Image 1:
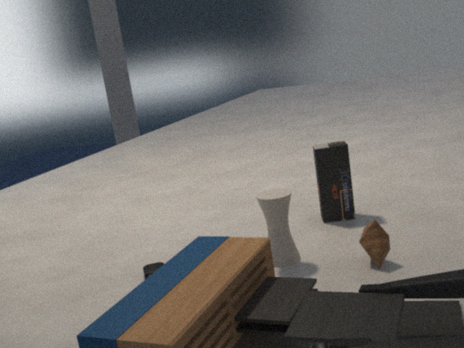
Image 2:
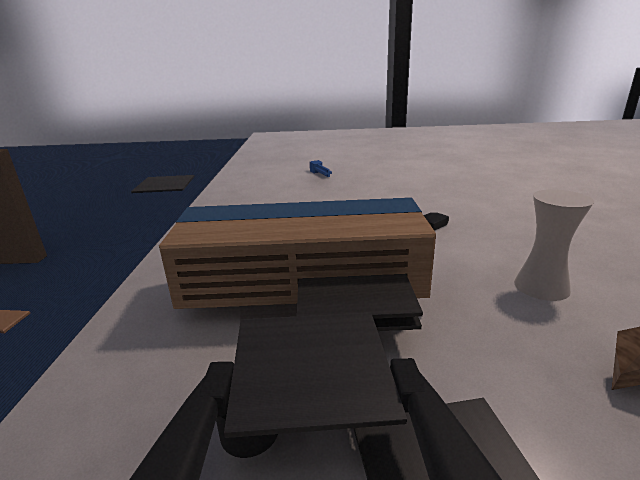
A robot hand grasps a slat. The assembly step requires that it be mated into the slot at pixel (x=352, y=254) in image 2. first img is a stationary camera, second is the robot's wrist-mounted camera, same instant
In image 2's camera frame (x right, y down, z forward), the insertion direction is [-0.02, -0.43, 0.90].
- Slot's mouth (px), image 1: (249,276)
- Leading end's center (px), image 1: (297,313)
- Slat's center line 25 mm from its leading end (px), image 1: (340,315)
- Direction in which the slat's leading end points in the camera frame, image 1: [-0.93, 0.04, 0.36]
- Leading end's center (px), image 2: (306,317)
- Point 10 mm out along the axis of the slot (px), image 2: (354,263)
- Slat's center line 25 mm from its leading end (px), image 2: (310,357)
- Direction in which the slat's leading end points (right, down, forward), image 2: [-0.09, -0.44, 0.89]
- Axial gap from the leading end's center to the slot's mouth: 38.0 mm
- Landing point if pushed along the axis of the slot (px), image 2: (307,274)
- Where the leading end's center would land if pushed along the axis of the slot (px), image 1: (236,309)
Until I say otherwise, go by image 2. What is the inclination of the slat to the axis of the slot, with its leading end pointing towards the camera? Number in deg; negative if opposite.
1
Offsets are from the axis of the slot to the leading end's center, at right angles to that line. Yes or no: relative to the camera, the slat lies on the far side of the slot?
Yes
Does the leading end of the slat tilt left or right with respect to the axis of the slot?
Left
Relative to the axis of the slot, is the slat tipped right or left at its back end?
Right
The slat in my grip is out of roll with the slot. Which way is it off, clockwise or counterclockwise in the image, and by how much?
Clockwise, by 2°.
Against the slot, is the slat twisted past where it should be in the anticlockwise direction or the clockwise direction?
clockwise
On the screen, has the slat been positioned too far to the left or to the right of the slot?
It has been positioned too far to the left.
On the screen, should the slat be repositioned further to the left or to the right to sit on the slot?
It should be repositioned further to the right.
